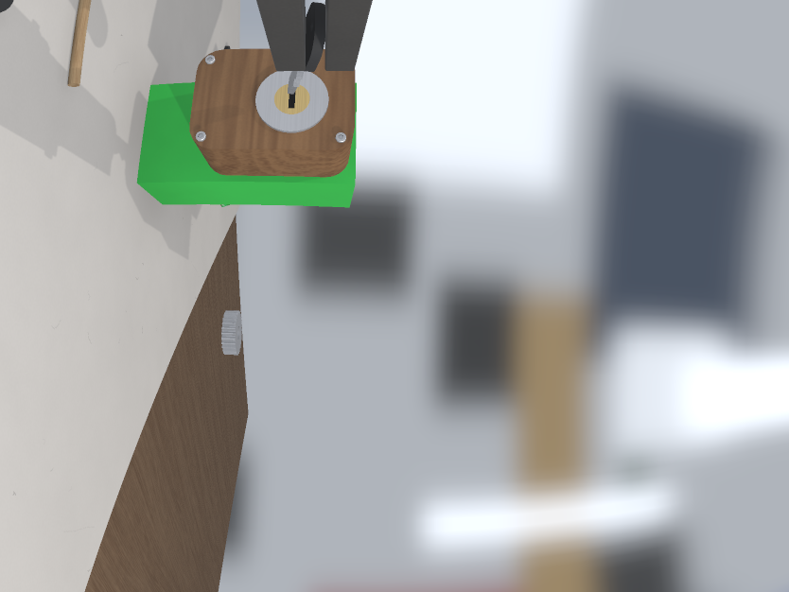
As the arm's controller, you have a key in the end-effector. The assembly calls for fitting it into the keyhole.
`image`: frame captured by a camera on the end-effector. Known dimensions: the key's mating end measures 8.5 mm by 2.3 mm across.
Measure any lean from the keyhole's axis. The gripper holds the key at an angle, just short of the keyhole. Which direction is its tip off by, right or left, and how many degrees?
Left, 13 degrees
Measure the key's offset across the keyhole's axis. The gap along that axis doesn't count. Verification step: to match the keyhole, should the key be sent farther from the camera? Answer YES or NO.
YES
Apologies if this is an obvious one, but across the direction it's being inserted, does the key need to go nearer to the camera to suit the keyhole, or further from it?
further
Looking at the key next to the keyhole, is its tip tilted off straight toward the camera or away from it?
Its tip is tilted off away from the camera.
